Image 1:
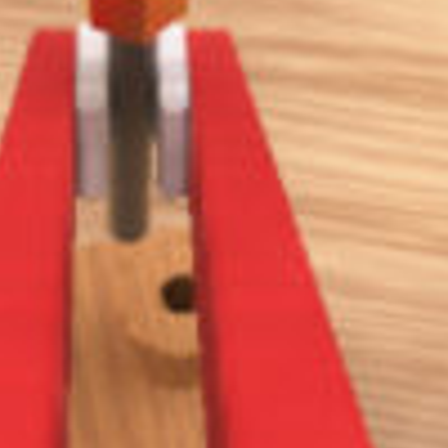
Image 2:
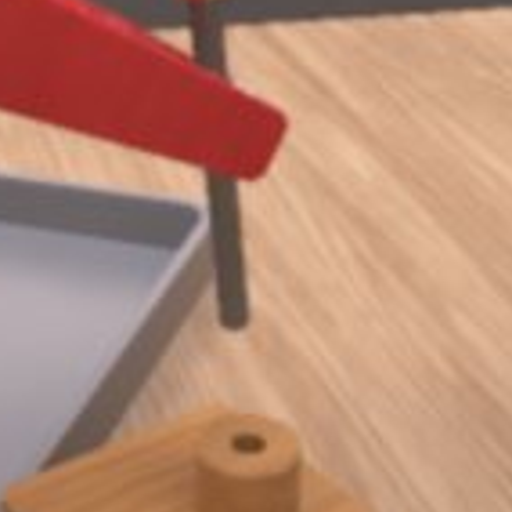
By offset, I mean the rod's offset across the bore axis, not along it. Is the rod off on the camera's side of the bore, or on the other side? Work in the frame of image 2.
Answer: the other side
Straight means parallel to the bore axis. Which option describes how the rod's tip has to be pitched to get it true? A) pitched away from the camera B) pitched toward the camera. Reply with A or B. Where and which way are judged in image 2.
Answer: B
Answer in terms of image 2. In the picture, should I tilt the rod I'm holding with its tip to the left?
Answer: Yes
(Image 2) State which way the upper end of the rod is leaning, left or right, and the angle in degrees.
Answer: Left, 6 degrees
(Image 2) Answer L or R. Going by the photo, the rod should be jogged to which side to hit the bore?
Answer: R
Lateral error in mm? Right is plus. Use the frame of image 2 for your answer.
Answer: -2.3 mm
